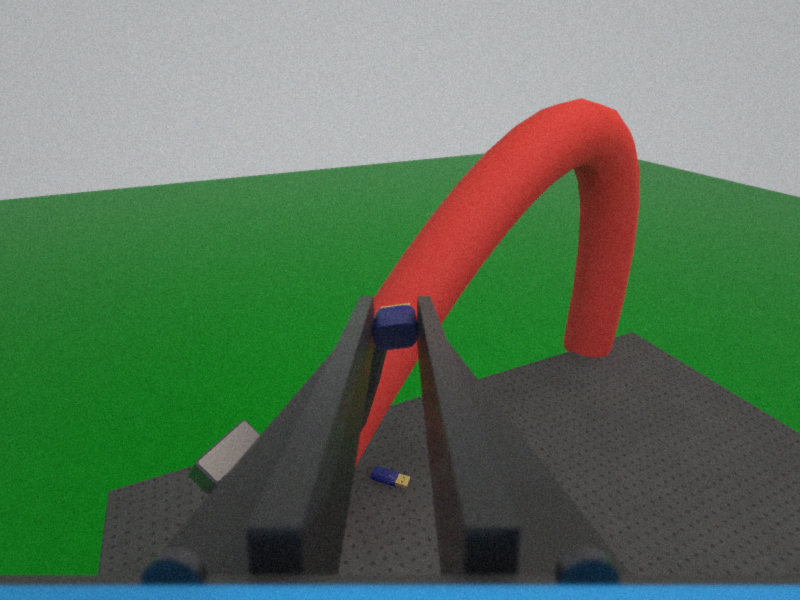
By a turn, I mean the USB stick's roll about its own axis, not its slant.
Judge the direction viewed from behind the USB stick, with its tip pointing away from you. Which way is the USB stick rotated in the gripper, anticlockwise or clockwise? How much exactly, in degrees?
8° anticlockwise
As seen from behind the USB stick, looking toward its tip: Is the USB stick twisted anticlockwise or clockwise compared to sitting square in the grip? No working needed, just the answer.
anticlockwise
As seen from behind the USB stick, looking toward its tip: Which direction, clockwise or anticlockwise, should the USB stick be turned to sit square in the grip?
clockwise
